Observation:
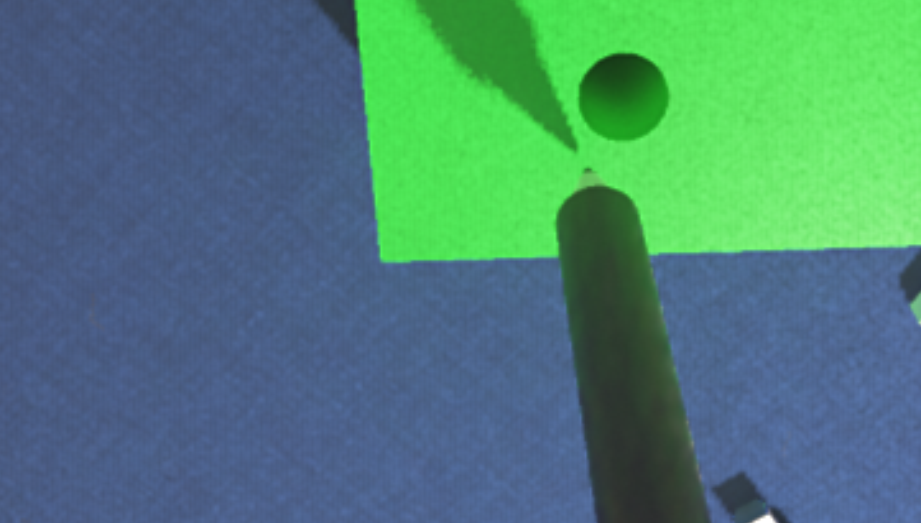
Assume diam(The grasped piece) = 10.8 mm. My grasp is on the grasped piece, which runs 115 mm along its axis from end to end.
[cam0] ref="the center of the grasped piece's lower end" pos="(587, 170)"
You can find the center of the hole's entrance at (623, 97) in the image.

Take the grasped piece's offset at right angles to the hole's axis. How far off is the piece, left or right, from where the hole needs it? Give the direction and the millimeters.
6.9 mm left
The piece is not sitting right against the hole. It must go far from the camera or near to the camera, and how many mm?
Near to the camera, by 7.6 mm.
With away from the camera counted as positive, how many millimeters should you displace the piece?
-7.6 mm
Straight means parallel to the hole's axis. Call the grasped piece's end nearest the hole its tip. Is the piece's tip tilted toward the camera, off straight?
Yes.
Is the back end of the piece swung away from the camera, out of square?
Yes
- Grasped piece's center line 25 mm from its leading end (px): (606, 268)
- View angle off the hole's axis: 21°
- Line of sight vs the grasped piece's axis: 28°
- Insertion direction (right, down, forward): [-0.15, -0.57, 0.80]
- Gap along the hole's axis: 2.1 mm
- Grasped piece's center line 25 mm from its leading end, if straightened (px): (606, 254)
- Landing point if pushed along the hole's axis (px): (586, 164)
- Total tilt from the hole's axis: 4°
